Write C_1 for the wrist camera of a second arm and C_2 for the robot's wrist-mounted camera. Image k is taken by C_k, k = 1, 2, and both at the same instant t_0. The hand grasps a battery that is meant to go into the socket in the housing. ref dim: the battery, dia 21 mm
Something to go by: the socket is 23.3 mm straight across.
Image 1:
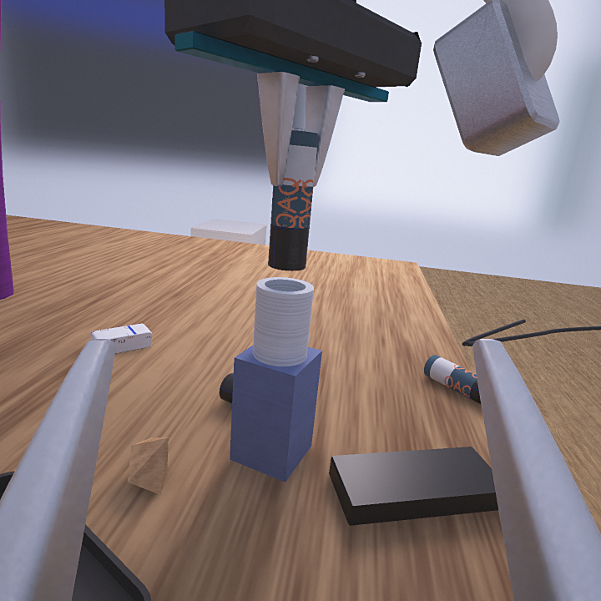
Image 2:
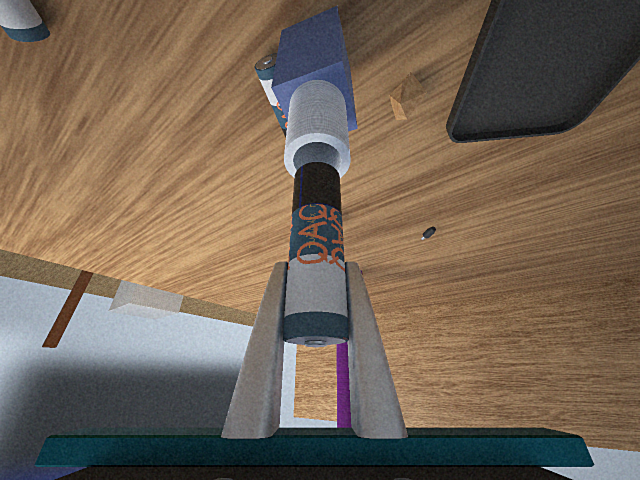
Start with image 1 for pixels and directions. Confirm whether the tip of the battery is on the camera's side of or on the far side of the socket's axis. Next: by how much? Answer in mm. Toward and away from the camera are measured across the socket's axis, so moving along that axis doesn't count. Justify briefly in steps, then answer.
Image 1: tip at (286, 266), socket at (285, 285)
Image 2: tip at (317, 178), socket at (317, 162)
Let g be the gap along the axis, d the offset away from image 1's camera, and s the offset to the right in image 1
s ≈ 0.0 mm
In image 1 it looks 10.4 mm out along the axis: 0.96 g + 0.29 d = 10.4
In image 2 it looks 0.0 mm across the axis (right is positive): -0.71 d - 0.71 s = 0.0
Solving: g = 10.8 mm, d = 0.0 mm
Answer: 0.0 mm
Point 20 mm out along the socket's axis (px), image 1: (288, 250)
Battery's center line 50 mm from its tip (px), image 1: (294, 172)
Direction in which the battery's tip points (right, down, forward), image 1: [-0.09, 0.94, 0.32]
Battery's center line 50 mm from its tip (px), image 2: (316, 281)
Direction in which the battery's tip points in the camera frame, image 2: [0.00, -0.87, 0.50]
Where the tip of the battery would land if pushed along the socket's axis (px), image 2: (317, 162)
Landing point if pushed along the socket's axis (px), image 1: (285, 285)

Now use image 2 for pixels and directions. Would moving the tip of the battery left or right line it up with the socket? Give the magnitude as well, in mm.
0.0 mm
